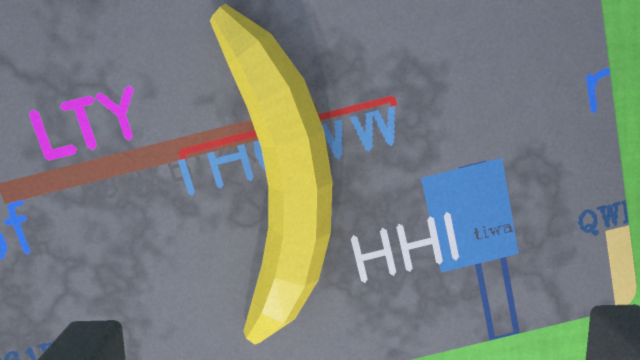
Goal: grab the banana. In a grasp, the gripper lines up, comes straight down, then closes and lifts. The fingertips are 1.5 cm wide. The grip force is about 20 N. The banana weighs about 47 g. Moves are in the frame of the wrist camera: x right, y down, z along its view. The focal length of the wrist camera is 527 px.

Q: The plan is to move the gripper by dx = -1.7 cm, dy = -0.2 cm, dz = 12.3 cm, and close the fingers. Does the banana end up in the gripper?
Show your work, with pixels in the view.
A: Open fingertips: (192, 253) and (402, 248)
Their height above the table: 0.7 cm
Way in: clear.
The fingers overlap it by 1.5 cm from their tips.
Width at the pads: 2.7 cm
Once gripped, the pads press on it head-on.
Weight: about 47 g
Center of mass: (284, 185), 3.1 cm horizontally from the middle of where it's gripped
The pads can hold that.
Answer: Yes

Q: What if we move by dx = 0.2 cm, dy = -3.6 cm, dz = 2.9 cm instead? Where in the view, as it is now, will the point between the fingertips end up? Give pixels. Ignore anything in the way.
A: (358, 167)

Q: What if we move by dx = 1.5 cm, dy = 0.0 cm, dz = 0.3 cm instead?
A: (435, 344)

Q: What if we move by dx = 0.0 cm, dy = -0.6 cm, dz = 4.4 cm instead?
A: (347, 276)

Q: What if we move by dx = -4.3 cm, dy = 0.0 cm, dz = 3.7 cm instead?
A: (185, 303)
